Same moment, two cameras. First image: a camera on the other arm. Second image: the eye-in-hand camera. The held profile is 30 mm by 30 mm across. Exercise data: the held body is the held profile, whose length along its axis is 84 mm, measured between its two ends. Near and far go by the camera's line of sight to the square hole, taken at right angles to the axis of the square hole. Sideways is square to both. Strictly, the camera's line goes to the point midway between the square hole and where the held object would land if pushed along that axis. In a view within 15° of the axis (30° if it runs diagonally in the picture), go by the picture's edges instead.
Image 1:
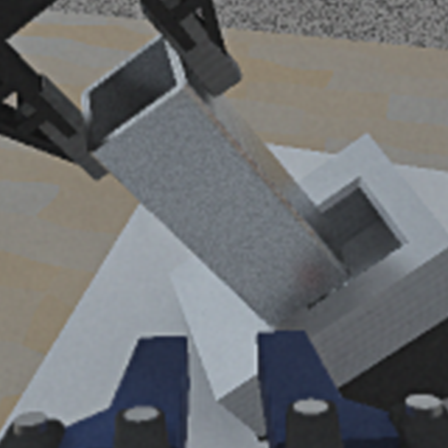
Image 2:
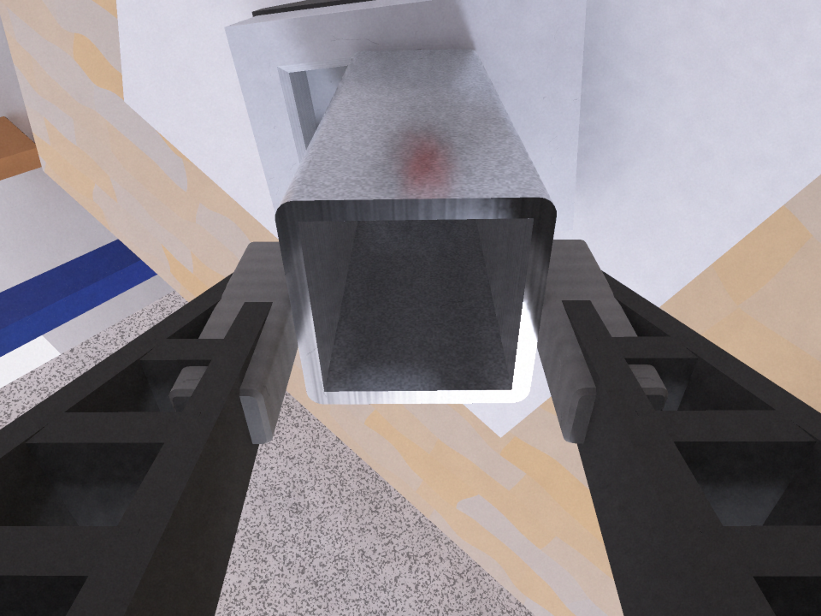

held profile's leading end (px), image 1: [297, 269]
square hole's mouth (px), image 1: [335, 240]
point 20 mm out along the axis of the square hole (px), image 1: [306, 202]
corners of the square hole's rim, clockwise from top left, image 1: [277, 238], [357, 182], [400, 242], [311, 301]
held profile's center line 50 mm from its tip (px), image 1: [207, 172]
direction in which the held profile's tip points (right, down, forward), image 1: [0.57, 0.55, 0.61]
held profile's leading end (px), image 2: [415, 115]
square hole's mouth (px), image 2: [360, 132]
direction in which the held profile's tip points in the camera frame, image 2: [0.01, -0.58, 0.81]
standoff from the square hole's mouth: 1.7 mm
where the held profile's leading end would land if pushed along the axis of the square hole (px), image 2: [415, 114]
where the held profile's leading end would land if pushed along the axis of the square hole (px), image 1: [299, 272]
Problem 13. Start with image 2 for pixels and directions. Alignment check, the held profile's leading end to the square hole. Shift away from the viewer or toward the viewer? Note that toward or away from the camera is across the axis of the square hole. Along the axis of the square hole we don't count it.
away
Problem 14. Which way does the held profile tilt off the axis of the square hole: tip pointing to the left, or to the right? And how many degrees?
left, 2°
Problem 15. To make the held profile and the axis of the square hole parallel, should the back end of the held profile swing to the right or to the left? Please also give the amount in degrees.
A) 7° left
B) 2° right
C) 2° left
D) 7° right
C
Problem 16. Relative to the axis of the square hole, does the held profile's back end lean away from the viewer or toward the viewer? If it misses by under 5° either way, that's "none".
none
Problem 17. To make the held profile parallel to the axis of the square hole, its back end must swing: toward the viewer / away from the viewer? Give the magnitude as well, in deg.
toward, 1°
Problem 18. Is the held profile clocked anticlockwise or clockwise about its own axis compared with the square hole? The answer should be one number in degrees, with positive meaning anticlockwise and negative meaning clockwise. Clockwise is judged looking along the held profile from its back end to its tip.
-6
